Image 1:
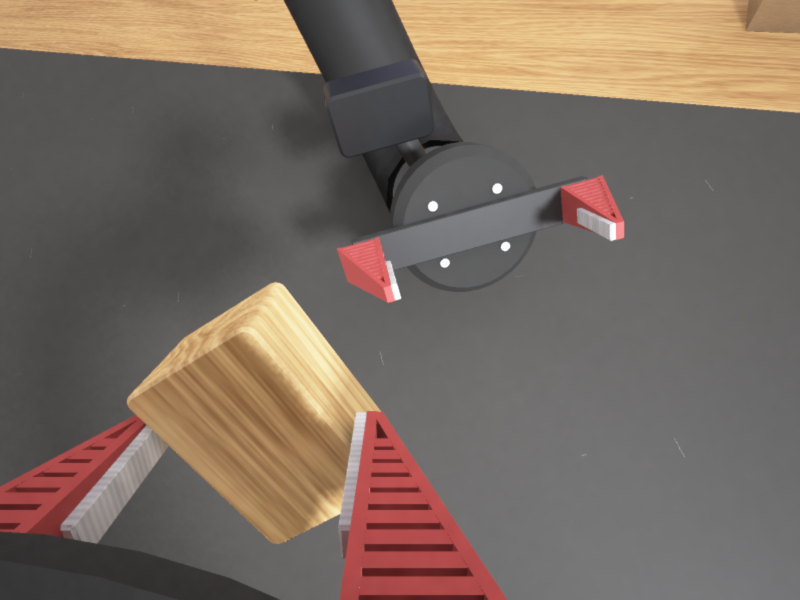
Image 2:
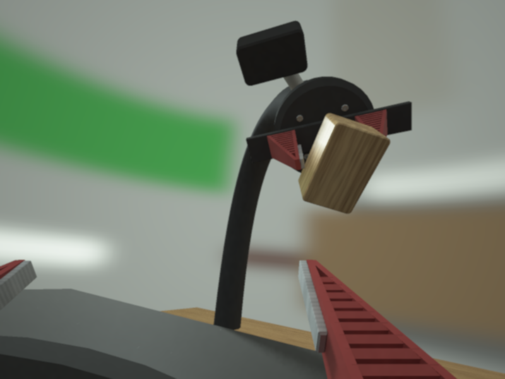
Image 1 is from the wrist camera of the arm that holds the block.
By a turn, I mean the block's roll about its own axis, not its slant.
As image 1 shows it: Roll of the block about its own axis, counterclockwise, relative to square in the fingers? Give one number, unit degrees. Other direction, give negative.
31
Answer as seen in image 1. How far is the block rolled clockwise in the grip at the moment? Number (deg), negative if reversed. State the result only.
-31
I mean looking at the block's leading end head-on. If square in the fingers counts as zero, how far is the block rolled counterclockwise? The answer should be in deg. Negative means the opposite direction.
-31
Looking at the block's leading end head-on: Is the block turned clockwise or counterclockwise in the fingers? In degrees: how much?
31 degrees clockwise
